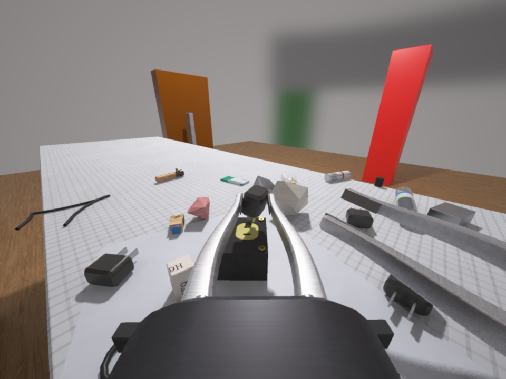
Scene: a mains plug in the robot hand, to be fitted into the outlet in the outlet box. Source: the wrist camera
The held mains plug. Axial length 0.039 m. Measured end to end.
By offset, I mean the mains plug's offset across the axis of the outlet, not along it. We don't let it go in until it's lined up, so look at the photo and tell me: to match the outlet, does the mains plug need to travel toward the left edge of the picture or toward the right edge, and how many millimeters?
Toward the left edge, 3.1 mm
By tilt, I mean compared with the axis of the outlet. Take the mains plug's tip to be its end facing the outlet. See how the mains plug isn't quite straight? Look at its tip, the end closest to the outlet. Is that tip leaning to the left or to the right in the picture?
Left
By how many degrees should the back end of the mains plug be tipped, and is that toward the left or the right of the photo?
11.2°, toward the left.
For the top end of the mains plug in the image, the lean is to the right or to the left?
right
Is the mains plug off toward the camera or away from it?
away
